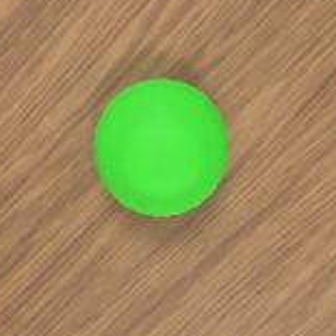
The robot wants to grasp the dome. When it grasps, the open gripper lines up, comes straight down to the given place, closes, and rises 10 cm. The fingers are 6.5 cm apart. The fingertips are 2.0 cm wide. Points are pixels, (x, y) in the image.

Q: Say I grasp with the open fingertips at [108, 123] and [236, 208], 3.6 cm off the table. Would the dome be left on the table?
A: Yes.
